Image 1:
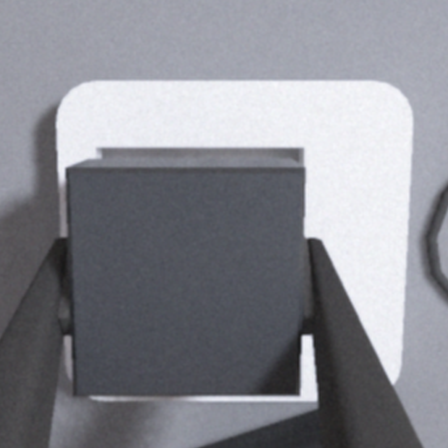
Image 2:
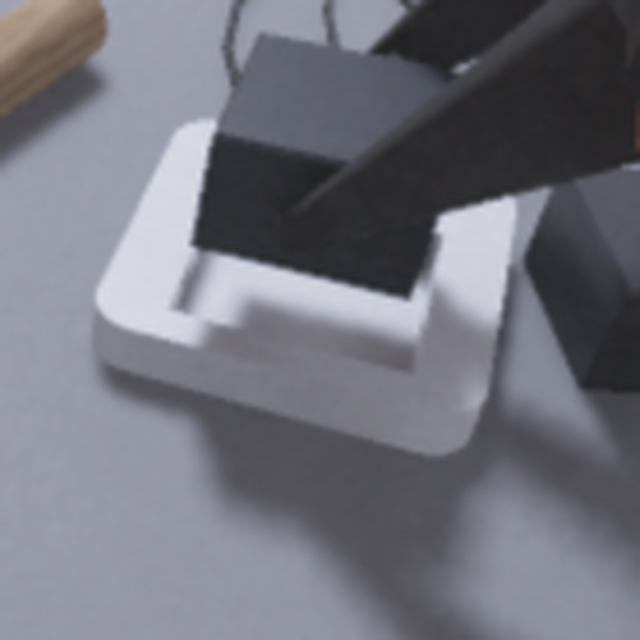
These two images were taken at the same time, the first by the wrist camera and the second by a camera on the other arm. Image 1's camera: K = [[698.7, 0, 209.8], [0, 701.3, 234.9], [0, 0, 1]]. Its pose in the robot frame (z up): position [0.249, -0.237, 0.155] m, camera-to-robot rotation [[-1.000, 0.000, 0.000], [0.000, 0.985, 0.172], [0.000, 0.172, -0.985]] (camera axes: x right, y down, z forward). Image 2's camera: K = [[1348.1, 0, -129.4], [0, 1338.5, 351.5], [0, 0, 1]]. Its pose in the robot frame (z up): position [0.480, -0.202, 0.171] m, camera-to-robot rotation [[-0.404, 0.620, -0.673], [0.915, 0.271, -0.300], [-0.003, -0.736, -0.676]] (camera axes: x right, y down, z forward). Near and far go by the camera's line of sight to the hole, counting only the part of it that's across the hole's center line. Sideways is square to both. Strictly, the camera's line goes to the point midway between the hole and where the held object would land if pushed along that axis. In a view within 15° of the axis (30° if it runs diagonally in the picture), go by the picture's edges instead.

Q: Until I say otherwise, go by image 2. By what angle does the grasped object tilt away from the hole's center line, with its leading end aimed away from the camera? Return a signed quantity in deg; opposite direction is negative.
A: 0.0
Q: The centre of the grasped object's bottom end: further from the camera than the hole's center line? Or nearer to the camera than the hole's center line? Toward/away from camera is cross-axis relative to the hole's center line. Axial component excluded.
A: nearer
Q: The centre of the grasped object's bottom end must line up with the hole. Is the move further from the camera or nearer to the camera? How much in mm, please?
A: further, 1.8 mm
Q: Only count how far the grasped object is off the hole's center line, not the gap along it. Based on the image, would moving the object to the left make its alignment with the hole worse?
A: Yes
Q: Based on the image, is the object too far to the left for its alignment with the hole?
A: Yes
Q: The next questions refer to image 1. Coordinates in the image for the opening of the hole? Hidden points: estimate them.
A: (200, 250)
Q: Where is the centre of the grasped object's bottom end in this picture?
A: (190, 255)
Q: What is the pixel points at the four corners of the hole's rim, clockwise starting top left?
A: (95, 147), (305, 147), (300, 348), (100, 348)
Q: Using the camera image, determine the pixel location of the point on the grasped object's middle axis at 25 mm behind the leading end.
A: (186, 285)
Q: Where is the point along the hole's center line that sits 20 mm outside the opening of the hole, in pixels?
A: (199, 269)
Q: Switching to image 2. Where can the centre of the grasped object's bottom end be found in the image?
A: (315, 217)
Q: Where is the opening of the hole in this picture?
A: (310, 270)
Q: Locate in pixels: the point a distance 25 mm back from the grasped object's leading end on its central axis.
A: (346, 107)
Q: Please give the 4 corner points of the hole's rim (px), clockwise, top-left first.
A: (222, 182), (444, 234), (414, 375), (167, 309)
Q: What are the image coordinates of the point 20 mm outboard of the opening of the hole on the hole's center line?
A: (333, 190)
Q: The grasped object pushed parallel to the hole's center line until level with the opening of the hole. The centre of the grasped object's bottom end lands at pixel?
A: (300, 274)
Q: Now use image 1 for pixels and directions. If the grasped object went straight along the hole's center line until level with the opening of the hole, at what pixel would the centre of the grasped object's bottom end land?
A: (192, 243)
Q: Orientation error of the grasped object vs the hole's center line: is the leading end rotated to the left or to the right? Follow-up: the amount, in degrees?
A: 0.0 degrees
